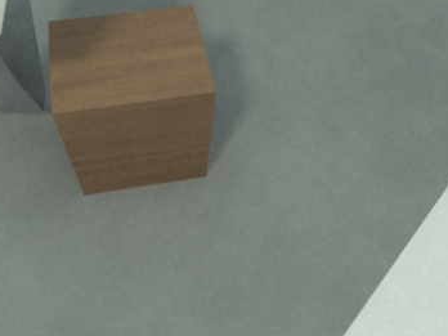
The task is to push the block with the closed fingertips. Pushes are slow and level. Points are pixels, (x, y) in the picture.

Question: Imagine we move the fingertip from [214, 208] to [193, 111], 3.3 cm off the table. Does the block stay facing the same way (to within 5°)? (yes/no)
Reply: no
